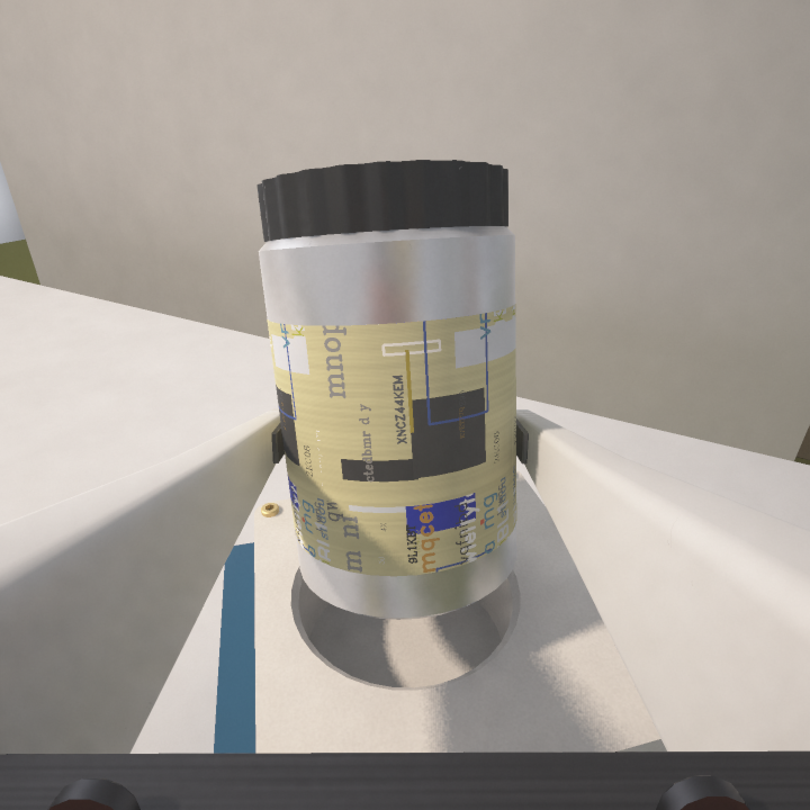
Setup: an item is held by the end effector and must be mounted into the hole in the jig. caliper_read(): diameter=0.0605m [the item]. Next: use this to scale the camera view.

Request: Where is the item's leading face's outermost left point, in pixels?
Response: (309, 558)
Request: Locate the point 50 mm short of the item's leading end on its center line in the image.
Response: (396, 383)
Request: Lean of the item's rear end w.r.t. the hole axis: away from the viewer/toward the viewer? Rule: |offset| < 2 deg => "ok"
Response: Away
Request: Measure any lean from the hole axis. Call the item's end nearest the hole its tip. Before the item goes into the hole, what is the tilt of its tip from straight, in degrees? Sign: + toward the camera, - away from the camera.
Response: +13°
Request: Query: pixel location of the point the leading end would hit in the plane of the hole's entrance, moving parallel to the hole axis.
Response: (407, 583)
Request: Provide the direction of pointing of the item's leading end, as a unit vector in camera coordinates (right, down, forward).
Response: [0.06, 0.96, 0.27]
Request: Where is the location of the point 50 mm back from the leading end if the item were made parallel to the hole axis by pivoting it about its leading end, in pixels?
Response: (410, 398)
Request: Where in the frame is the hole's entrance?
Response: (405, 583)
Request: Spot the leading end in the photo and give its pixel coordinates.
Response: (408, 553)
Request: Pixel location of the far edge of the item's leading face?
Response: (409, 508)
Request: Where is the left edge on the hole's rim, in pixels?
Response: (300, 582)
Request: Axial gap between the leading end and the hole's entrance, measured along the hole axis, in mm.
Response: 11.8 mm
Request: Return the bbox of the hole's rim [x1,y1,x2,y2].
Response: [298, 514, 513, 681]
